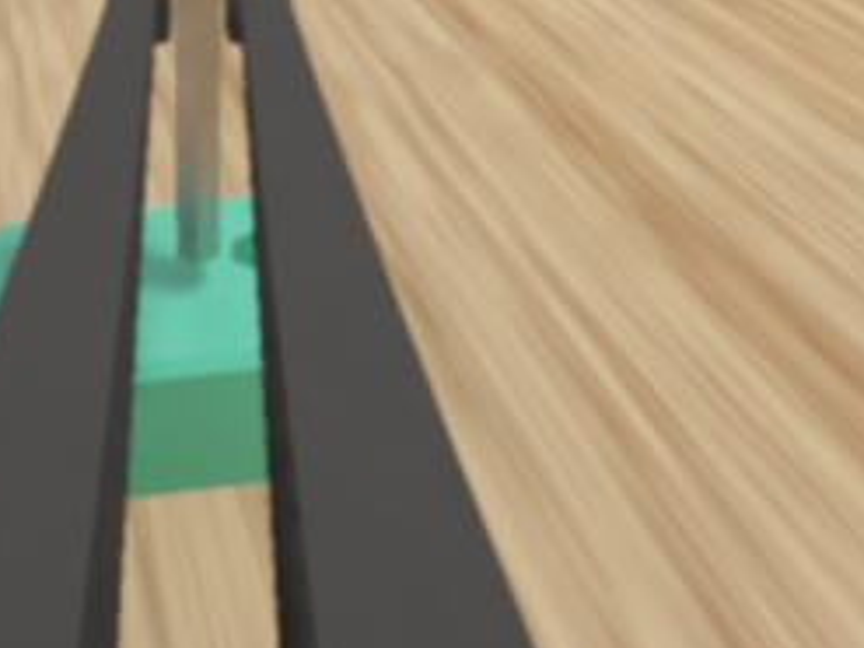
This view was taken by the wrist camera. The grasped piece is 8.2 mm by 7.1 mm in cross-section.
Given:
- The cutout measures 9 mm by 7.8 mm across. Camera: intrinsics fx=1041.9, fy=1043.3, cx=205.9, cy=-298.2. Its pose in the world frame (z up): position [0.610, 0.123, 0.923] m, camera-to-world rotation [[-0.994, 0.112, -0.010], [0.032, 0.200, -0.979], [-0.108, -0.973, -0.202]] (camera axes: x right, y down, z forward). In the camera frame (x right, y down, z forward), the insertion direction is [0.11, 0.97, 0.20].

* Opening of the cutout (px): (254, 249)
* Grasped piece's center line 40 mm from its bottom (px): (198, 23)
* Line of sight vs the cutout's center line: 50.6°
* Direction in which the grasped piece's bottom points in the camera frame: [0.00, 0.98, 0.20]
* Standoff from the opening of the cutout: 5.6 mm
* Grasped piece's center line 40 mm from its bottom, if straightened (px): (169, 24)

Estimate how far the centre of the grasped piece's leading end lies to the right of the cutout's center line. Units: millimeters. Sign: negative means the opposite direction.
-9.2

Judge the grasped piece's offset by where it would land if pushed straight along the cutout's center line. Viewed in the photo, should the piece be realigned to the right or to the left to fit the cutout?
Right

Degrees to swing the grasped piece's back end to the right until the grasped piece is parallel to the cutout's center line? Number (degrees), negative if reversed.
-6.3

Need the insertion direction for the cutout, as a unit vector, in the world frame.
[0.00, 0.00, -1.00]

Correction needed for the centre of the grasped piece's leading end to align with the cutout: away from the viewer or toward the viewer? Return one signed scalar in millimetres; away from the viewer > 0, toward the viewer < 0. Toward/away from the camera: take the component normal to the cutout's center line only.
+5.1

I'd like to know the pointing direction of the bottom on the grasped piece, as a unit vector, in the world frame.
[0.11, 0.00, -0.99]

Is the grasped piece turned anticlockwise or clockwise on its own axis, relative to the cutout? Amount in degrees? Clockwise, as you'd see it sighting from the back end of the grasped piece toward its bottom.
Clockwise, 1.4°

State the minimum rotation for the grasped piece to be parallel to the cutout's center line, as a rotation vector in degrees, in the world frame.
[0, 6, 0]

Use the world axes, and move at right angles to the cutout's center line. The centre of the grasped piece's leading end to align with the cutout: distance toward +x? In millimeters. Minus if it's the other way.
-9.0
